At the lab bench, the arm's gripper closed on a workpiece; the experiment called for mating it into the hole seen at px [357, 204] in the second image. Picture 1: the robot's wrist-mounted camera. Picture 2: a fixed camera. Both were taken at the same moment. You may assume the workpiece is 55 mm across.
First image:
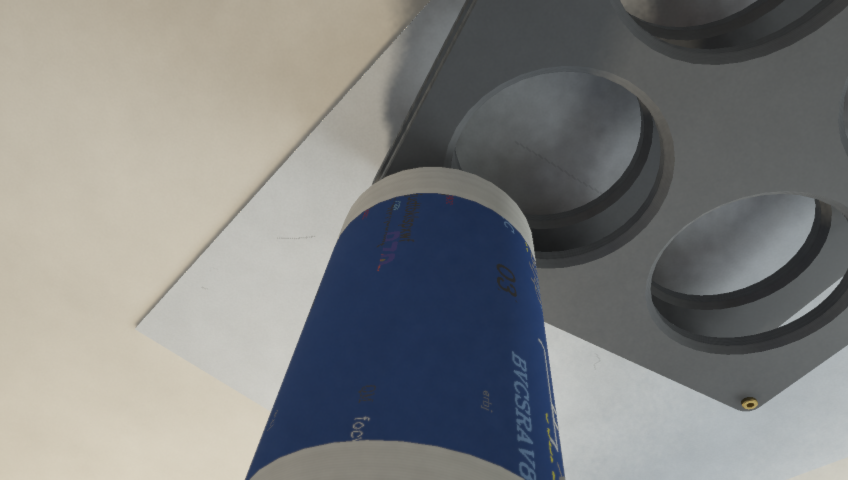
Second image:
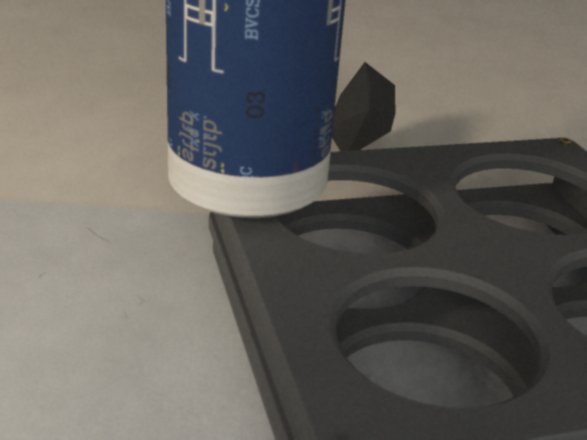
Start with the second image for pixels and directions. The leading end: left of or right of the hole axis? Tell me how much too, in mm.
38.2 mm left
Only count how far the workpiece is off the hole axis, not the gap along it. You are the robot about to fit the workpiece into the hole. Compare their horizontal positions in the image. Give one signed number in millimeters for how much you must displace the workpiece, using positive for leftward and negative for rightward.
-38.2 mm
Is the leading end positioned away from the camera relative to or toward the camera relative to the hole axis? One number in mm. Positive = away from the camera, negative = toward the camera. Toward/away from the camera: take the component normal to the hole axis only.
+6.2
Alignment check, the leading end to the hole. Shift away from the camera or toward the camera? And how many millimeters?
6.2 mm toward
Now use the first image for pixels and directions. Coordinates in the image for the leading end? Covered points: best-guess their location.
(436, 249)
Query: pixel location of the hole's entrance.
(555, 179)
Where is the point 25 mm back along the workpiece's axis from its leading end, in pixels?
(429, 306)
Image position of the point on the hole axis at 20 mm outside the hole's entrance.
(564, 218)
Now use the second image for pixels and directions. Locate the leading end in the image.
(248, 179)
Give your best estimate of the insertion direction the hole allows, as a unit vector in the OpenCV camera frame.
[-0.07, 0.85, 0.52]
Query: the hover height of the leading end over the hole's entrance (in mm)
3.0
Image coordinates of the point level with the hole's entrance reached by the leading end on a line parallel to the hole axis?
(247, 187)
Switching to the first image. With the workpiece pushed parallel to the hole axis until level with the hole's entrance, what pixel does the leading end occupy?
(437, 243)
